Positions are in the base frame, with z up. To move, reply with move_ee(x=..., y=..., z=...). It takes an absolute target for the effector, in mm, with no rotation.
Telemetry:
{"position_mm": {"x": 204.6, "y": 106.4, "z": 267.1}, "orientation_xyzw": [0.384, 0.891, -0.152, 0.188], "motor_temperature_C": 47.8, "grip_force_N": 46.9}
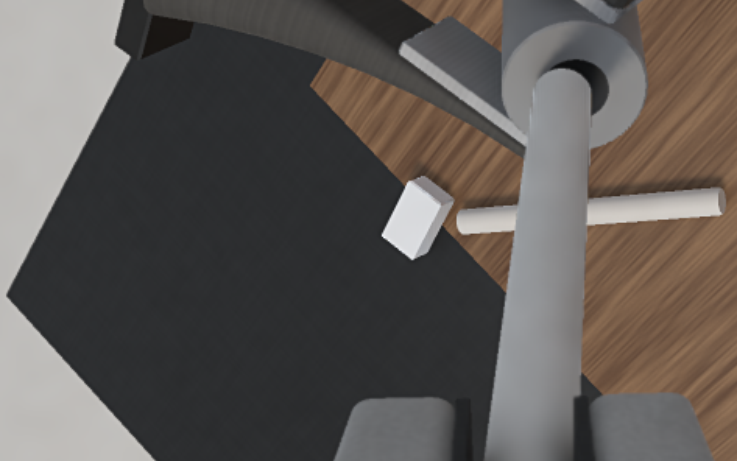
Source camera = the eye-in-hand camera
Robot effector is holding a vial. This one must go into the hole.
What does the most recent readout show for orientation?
[0.384, 0.891, -0.152, 0.188]
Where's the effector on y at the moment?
106.4 mm
